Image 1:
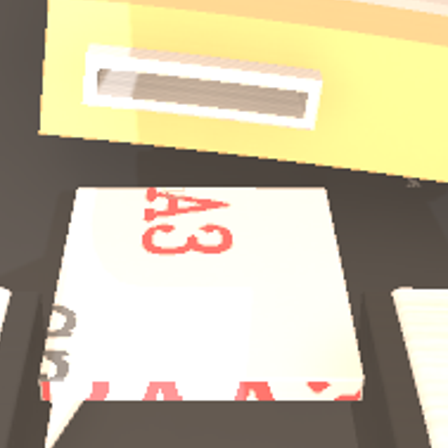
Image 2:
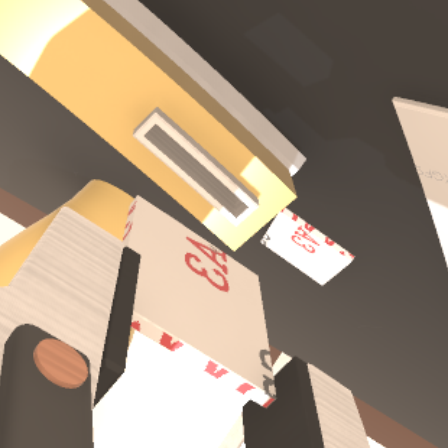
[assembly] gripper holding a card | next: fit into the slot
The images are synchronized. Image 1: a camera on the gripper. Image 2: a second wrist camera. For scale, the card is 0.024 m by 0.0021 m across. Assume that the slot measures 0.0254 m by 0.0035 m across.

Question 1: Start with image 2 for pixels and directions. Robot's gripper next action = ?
Roll the card 7° clockwise, as seen from its back end. Then guide it straight in.
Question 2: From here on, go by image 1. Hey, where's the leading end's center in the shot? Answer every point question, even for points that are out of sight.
(201, 196)
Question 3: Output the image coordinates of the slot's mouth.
(202, 92)
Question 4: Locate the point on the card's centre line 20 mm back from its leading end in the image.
(201, 304)
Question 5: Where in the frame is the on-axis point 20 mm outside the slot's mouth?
(202, 158)
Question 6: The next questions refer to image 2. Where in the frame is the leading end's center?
(195, 240)
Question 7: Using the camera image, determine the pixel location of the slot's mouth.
(197, 171)
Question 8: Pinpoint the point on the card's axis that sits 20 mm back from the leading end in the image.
(196, 306)
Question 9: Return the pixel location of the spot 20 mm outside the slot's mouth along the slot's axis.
(196, 214)
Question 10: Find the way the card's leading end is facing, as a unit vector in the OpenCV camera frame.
[0.00, -0.60, 0.80]
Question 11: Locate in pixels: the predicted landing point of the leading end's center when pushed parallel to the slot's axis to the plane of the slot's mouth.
(197, 172)
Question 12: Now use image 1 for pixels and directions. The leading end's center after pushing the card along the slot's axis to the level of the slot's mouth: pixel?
(201, 91)
